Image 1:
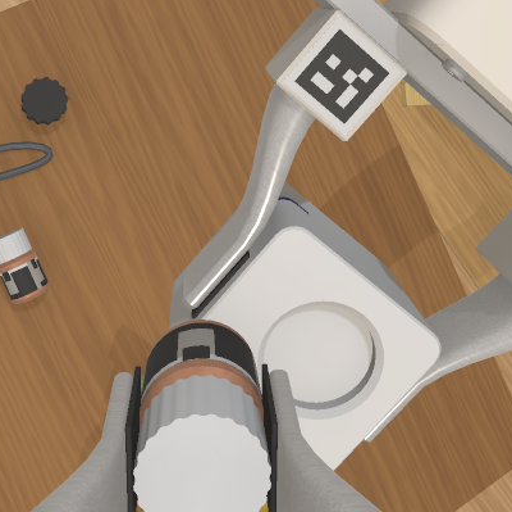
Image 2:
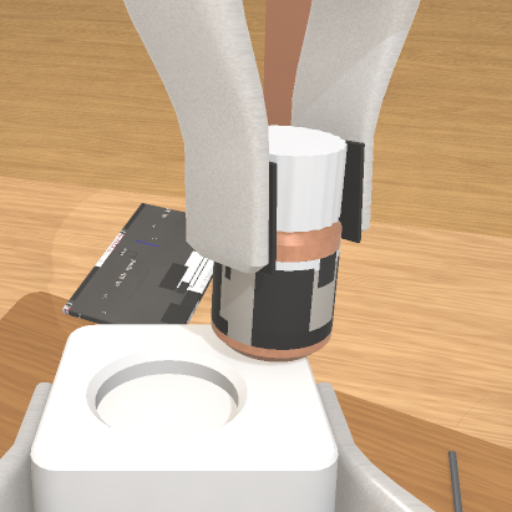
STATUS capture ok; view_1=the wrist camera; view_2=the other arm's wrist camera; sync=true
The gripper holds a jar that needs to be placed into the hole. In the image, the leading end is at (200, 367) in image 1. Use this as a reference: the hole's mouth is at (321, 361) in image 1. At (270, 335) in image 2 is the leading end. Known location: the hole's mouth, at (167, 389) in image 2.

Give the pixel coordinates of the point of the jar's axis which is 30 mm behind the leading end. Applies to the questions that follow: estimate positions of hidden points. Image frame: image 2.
(281, 171)

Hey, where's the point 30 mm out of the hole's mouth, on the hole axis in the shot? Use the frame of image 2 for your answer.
(165, 203)

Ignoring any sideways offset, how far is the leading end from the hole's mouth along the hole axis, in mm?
1.1 mm

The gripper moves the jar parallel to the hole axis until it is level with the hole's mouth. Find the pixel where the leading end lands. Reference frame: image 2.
(269, 341)

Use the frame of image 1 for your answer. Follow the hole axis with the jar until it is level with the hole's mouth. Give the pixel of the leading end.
(200, 364)

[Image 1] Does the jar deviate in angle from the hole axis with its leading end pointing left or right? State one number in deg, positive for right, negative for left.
-1

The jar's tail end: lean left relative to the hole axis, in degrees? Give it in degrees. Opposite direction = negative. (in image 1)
-1

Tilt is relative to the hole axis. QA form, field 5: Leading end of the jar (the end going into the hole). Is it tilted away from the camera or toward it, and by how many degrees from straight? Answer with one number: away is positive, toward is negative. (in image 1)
3°

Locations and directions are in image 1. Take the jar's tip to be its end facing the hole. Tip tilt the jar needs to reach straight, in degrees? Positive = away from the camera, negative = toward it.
-3°
